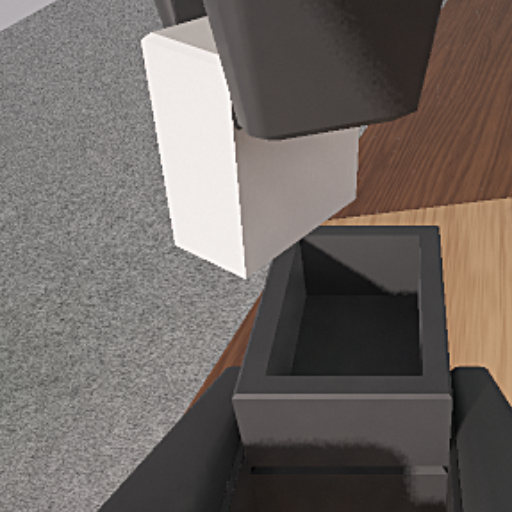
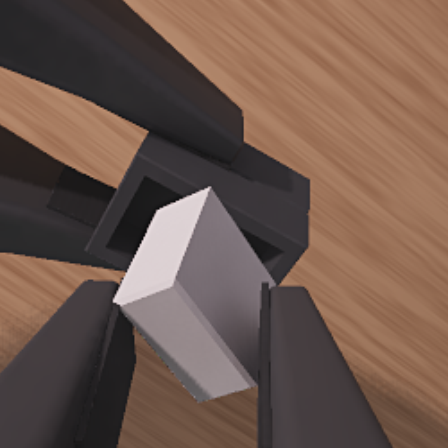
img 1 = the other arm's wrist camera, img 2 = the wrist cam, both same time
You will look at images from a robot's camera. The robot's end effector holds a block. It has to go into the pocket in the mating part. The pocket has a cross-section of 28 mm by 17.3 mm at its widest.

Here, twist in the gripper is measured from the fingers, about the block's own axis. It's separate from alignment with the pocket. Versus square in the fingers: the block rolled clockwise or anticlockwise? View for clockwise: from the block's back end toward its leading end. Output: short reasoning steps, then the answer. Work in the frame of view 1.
Across its leading end, its midline runs from [244, 212] to [301, 237]
Square in the fingers, that would run from [260, 206] to [284, 244]
So it's rolled about 32° anticlockwise
Answer: anticlockwise
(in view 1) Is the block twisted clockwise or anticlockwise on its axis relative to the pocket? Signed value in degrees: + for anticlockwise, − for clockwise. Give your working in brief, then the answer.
Across its leading end, its midline runs from [244, 212] to [301, 237]
Matched to the pocket, that would run from [235, 221] to [309, 227]
So it's rolled about 30° clockwise
Answer: -30
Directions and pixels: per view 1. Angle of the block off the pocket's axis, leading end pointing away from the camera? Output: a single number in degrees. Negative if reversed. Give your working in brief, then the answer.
Leading end at [272, 224]
10 mm back along its center line: [268, 147]
If it were straight, that would be at [260, 146]
The difference has a component of 1.3 px nearer to the camera
At about 3.95 px/mm, that's 1.3 / 3.95 = 0.3 mm
Its back end leans asin(0.3 / 10) = 2° that way, so its leading end points further from the camera
Answer: 2
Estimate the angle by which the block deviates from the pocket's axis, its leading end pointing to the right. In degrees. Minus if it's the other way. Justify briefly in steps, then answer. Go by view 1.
Leading end at [272, 224]
10 mm back along its center line: [268, 147]
If it were straight, that would be at [260, 146]
The difference has a component of 8.2 px to the right
At about 9.3 px/mm, that's 8.2 / 9.3 = 0.9 mm
Its back end leans asin(0.9 / 10) = 5° that way, so its leading end points to the left
Answer: -5
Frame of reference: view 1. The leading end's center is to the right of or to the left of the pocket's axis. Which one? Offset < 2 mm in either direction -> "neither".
left
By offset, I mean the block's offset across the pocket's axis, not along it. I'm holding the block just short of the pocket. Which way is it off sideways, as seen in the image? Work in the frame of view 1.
Left.
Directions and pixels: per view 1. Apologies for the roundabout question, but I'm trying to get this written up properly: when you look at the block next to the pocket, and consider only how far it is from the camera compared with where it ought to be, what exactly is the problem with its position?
It's too far from the camera
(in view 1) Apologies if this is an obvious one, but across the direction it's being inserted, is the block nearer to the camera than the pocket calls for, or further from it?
further
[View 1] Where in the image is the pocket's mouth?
[352, 296]
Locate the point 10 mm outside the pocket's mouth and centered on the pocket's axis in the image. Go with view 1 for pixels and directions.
[348, 228]
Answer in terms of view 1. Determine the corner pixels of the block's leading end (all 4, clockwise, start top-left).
[184, 249], [293, 181], [348, 203], [245, 278]
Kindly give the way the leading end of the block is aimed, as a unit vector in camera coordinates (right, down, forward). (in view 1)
[-0.09, 0.77, 0.63]
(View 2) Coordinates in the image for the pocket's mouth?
[193, 249]
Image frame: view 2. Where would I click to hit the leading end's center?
[219, 245]
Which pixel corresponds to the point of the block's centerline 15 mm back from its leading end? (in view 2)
[199, 307]
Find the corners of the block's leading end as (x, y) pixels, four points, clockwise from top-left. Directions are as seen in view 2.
[164, 209], [209, 189], [271, 280], [227, 296]
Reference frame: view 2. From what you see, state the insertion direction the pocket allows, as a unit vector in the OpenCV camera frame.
[0.09, -0.51, 0.85]
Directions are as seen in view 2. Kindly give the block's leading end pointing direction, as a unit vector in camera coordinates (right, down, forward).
[0.15, -0.57, 0.81]
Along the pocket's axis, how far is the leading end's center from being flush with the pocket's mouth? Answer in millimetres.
9.5 mm
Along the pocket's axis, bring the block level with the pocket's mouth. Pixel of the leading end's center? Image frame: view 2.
[226, 216]
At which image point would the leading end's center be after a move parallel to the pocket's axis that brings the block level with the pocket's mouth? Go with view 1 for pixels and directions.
[282, 288]
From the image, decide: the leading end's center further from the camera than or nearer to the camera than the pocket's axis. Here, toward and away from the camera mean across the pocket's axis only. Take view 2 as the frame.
nearer
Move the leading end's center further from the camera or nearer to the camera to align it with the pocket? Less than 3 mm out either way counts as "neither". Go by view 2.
further
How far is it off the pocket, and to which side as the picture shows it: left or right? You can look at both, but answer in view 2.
4.0 mm to the right
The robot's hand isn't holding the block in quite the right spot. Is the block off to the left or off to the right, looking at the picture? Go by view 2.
It's off to the right.
